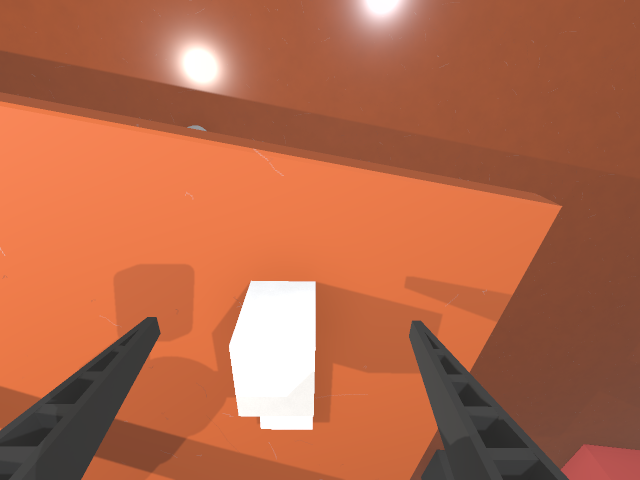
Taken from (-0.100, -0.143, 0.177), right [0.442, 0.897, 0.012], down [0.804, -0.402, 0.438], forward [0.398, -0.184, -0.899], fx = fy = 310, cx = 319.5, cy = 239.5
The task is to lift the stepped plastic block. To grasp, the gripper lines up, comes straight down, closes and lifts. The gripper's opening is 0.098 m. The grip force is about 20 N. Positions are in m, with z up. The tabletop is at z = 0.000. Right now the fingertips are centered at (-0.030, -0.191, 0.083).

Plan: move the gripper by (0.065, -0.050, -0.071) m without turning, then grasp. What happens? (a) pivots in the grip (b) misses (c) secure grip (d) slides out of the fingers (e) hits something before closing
c

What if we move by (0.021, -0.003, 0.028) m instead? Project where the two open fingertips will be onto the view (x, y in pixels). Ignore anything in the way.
(153, 431) and (443, 432)

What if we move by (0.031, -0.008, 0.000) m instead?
(190, 381) and (416, 383)

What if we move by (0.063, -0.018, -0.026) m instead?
(228, 383) and (404, 385)

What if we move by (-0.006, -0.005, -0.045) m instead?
(182, 259) and (373, 262)
